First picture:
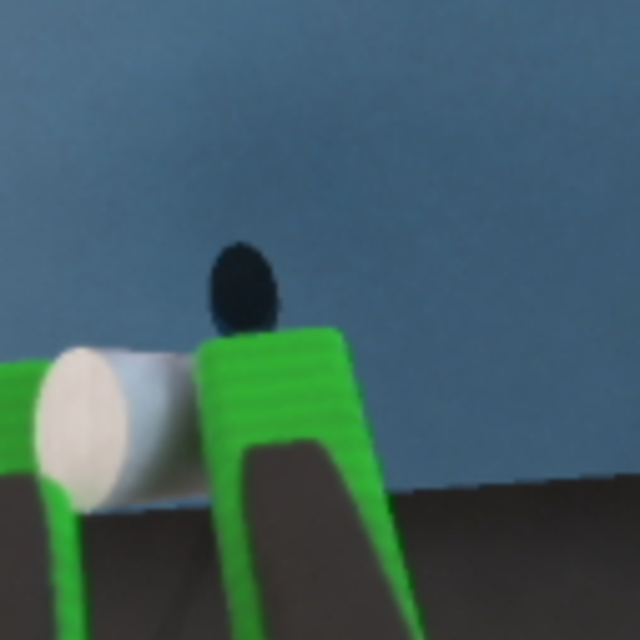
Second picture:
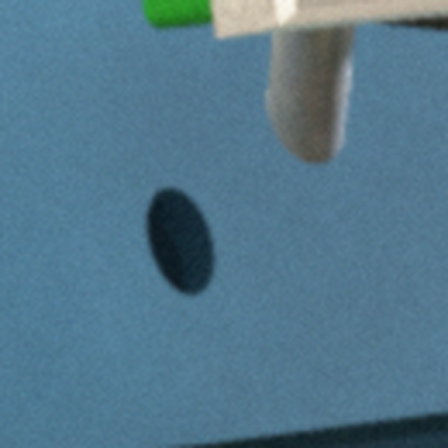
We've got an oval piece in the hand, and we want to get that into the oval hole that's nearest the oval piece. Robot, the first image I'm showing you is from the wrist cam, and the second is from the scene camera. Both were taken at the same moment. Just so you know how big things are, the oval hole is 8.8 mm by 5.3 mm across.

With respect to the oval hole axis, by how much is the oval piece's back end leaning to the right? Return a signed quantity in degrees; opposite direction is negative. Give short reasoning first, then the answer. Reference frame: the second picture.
Tip at [305, 115]
10 mm back along its center line: [314, 28]
If it were straight, that would be at [362, 62]
The difference has a component of 42.3 px to the left
At about 13.66 px/mm, that's 42.3 / 13.66 = 3.1 mm
Its back end leans asin(3.1 / 10) = 18° that way, so its tip points to the right
Answer: -18

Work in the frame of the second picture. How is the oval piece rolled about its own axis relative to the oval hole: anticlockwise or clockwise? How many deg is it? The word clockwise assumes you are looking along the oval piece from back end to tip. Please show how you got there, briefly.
Across its tip, its midline runs from [270, 122] to [340, 109]
Matched to the oval hole, that would run from [271, 123] to [340, 107]
So it's rolled about 3° clockwise
Answer: 3° clockwise

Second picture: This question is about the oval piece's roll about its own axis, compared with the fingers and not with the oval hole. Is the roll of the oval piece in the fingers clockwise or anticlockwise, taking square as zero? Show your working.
Across its tip, its midline runs from [270, 122] to [340, 109]
Square in the fingers, that would run from [272, 125] to [339, 105]
So it's rolled about 8° clockwise
Answer: clockwise

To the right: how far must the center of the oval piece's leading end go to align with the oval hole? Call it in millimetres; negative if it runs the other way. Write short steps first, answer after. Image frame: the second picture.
Tip at [305, 115], oval hole at [180, 241]
Gap along the axis ≈ 28.3 mm
Pushed straight in, it lands at [161, 249]
Its miss has a component of 20.0 px to the left
Scale that way ≈ 12.36 px/mm
Offset = 20.0 / 12.36 = 1.6 mm
Answer: 1.6

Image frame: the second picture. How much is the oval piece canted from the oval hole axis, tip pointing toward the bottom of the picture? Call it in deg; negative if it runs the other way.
15

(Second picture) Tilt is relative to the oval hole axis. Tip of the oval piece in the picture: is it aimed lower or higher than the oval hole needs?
lower
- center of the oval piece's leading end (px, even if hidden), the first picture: [228, 424]
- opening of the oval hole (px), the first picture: [243, 299]
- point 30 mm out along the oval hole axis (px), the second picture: [336, 98]
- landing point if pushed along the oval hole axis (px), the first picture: [220, 306]
